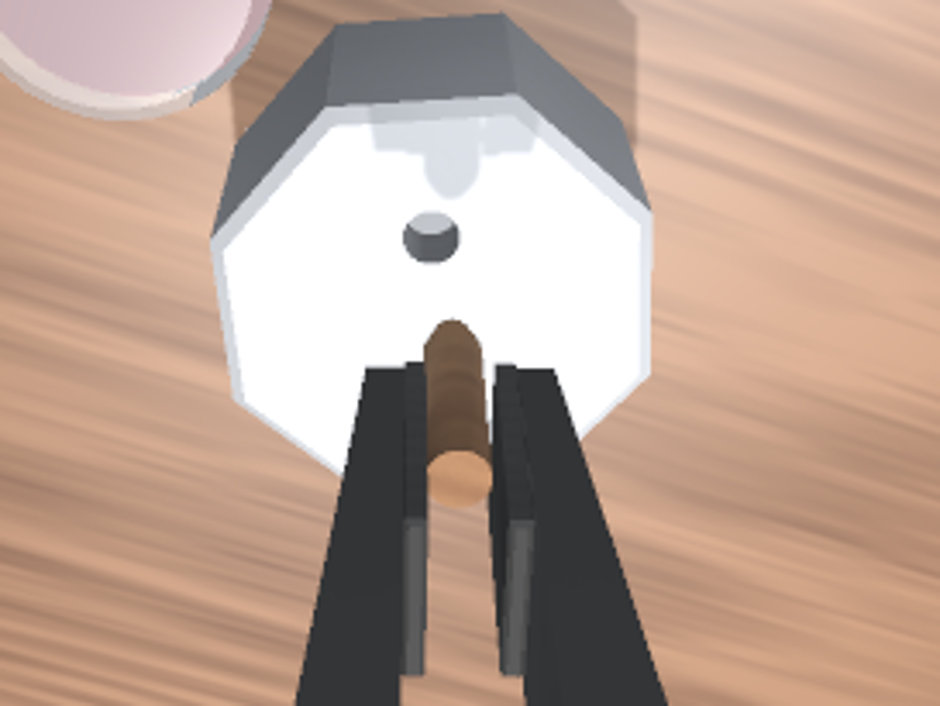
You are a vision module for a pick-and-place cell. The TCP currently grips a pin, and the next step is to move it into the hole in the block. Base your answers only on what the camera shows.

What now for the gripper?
Shift the pin 0.20 cm left and 0.23 cm closer to the camera. Then guide it straight in.
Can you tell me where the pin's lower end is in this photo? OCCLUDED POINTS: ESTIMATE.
(451, 336)
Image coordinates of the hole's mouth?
(431, 237)
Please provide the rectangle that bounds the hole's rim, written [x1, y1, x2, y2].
[402, 211, 460, 264]
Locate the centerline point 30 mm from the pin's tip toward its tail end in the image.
(458, 479)
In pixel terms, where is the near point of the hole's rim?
(430, 211)
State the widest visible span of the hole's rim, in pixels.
57 px
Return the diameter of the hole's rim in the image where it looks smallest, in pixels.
53 px
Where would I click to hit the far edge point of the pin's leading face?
(452, 353)
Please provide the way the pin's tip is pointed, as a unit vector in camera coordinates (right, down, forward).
[-0.01, -0.54, 0.84]
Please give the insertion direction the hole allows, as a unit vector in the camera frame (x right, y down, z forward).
[-0.01, -0.54, 0.84]
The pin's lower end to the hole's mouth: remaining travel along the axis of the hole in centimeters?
2.23 cm
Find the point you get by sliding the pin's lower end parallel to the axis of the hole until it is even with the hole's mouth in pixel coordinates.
(447, 254)
